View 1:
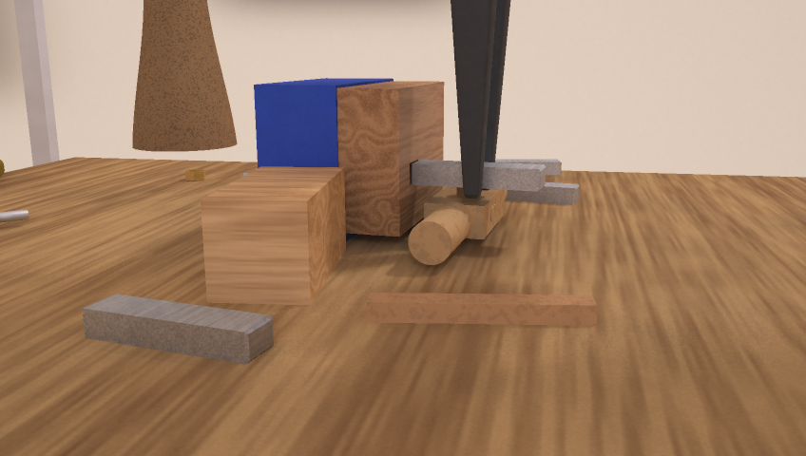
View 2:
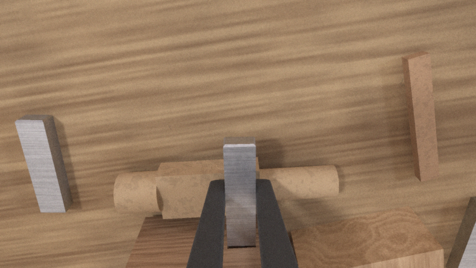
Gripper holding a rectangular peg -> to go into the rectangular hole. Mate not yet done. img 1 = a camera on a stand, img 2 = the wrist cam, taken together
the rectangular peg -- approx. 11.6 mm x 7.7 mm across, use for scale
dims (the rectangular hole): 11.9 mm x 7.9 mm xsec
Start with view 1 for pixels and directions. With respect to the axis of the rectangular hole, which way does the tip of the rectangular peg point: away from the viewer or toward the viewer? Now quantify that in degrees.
Away, 3°
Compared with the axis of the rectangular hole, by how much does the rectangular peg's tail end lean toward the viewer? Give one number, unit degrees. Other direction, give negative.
+3
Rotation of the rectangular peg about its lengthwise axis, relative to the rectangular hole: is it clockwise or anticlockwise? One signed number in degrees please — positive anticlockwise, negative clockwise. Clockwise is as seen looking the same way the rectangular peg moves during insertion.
0
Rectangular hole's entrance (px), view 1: [414, 171]
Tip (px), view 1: [415, 171]
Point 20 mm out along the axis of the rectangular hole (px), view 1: [467, 174]
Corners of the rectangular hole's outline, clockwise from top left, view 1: [409, 163], [418, 159], [418, 179], [409, 185]
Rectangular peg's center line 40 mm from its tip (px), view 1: [523, 176]
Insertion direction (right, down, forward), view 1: [-0.96, -0.06, 0.28]
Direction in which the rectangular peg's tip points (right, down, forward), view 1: [-0.94, -0.07, 0.32]
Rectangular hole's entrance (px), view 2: [241, 241]
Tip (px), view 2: [241, 240]
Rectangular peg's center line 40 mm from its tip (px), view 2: [239, 157]
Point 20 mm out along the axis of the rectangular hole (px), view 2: [238, 202]
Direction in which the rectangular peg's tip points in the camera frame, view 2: [0.02, 0.91, 0.41]
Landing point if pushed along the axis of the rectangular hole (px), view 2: [241, 241]
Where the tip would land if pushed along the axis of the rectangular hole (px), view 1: [414, 171]
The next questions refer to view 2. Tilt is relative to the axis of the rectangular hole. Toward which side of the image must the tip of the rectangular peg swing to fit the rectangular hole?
Right
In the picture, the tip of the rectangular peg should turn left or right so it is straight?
right
